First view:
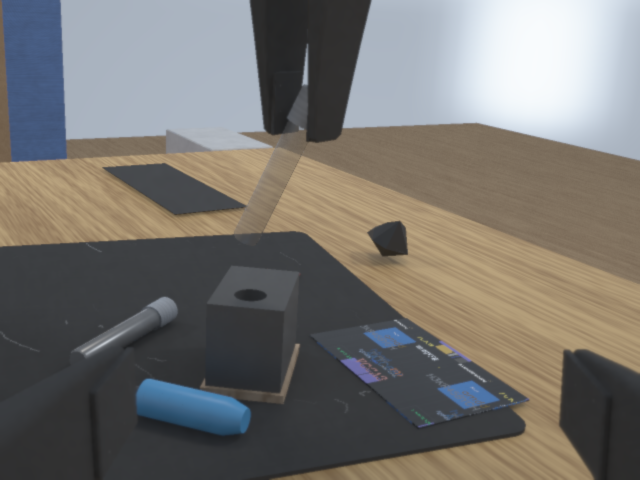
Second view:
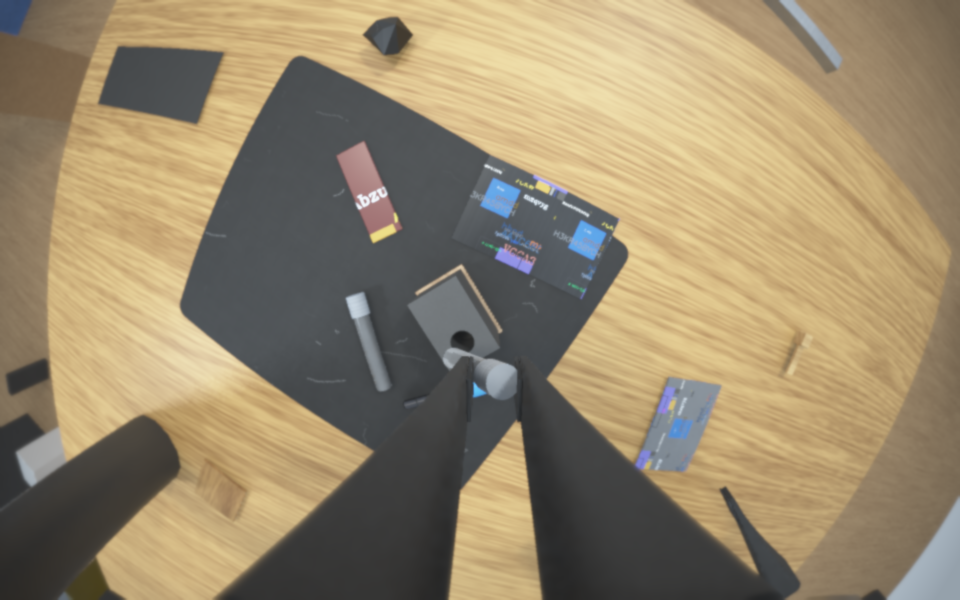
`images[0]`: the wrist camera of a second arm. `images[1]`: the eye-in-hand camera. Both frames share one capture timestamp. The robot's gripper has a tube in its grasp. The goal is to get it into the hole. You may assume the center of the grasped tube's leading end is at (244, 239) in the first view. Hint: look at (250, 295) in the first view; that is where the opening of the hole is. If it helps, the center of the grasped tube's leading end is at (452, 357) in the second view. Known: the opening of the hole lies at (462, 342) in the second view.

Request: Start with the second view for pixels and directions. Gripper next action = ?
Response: Swing the tube's tail end 16.8 deg to the left and 16.5 deg further from the camera, pivoting on its tip. Shift the tube 2.7 mm to the right and 1.6 mm nearer to the camera. Then push it straight in.
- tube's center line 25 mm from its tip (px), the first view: (273, 182)
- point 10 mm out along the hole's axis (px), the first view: (251, 270)
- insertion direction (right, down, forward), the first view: [-0.06, 0.95, 0.30]
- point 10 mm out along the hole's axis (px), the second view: (461, 348)
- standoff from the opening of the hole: 21.9 mm
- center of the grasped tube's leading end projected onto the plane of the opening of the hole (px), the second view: (456, 343)
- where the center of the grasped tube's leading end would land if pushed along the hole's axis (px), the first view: (243, 293)

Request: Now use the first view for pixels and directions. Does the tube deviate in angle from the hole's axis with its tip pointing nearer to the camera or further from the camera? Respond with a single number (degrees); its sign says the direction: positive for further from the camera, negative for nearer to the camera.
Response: +5.3

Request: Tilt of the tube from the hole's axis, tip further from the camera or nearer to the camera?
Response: further

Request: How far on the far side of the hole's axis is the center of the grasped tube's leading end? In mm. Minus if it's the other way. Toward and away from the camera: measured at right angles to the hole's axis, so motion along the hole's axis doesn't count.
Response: +1.3

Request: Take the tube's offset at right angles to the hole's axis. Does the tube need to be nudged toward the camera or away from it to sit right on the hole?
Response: Toward it
